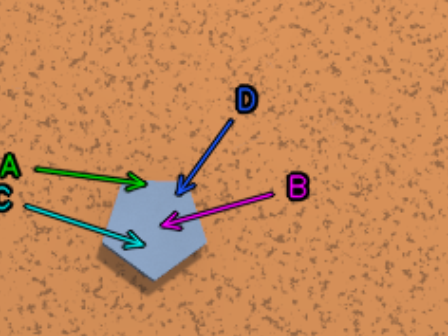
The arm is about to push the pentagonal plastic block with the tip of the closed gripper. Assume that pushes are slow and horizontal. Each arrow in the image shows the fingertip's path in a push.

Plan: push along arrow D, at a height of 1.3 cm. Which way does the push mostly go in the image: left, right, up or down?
down

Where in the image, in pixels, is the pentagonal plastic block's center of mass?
(153, 226)

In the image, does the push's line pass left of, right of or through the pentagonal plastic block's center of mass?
Through it

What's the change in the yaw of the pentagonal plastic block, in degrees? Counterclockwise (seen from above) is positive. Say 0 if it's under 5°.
0
